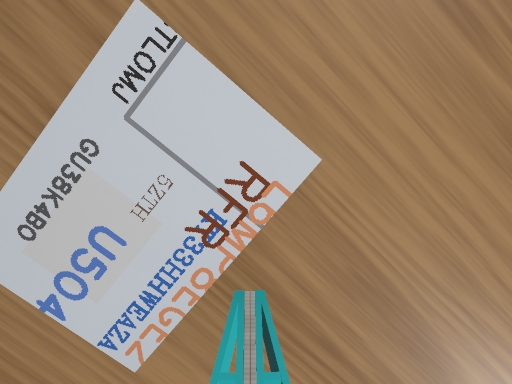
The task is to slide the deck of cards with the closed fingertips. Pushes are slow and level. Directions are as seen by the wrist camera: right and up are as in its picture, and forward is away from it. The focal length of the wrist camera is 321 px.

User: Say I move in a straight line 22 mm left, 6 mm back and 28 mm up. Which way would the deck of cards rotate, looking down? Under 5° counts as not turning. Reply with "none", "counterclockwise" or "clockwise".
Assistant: none

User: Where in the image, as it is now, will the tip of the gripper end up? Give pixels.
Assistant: [186, 230]
